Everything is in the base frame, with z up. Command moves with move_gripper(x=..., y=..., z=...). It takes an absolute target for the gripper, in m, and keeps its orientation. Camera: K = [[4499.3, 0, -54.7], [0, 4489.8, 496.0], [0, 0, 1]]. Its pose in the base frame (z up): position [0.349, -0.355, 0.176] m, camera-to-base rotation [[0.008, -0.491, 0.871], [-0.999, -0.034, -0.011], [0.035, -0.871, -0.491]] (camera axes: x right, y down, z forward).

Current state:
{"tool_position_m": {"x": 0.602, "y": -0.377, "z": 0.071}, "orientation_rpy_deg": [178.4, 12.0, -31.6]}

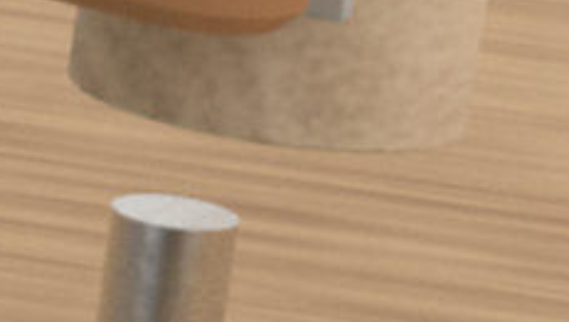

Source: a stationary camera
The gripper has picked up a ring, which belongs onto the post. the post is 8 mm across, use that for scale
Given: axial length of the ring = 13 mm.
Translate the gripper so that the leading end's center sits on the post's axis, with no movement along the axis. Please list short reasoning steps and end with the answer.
Now at {"x": 0.602, "y": -0.377, "z": 0.071}
Move by {"x": 0.003, "y": 0.004, "z": 0.000}
x: 0.602 + 0.003 = 0.605
y: -0.377 + 0.004 = -0.373
z: 0.071 + 0.000 = 0.071
Answer: move_gripper(x=0.605, y=-0.373, z=0.071)
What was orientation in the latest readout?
[178.4, 12.0, -31.6]
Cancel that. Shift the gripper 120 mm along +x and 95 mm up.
move_gripper(x=0.722, y=-0.377, z=0.166)
